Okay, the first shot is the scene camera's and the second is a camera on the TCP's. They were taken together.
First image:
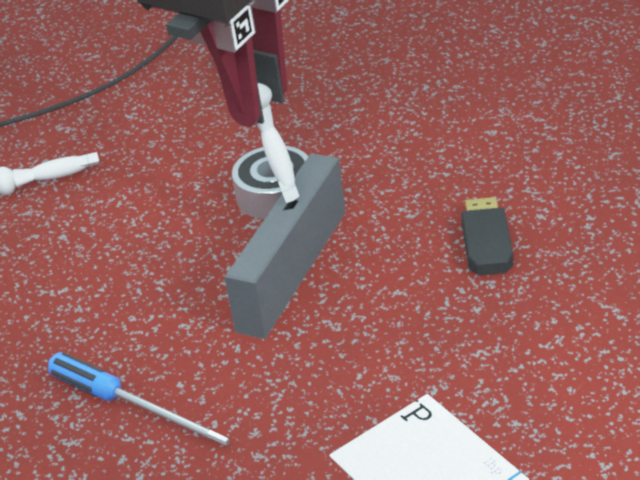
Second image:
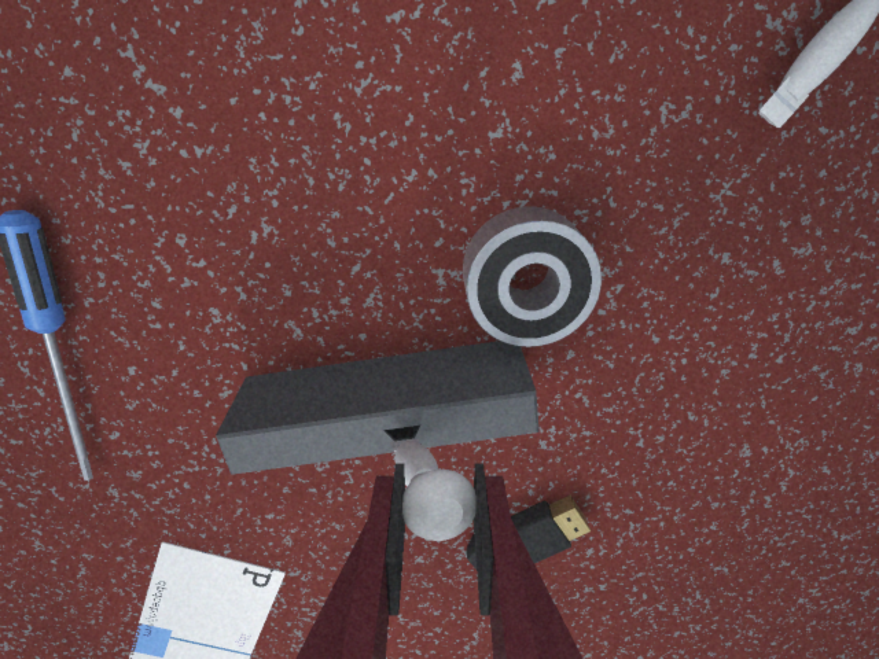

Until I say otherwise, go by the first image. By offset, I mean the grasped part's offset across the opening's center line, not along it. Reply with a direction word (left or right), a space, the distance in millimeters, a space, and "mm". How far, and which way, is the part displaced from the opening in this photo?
right 1.5 mm
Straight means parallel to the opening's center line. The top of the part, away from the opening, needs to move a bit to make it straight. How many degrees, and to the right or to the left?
12° to the right
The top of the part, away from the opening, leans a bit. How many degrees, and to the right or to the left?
12° to the left
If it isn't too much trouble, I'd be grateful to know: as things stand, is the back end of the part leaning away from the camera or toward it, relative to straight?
Away
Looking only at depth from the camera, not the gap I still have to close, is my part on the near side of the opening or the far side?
It's on the near side.
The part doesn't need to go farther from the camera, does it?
Yes, it does.
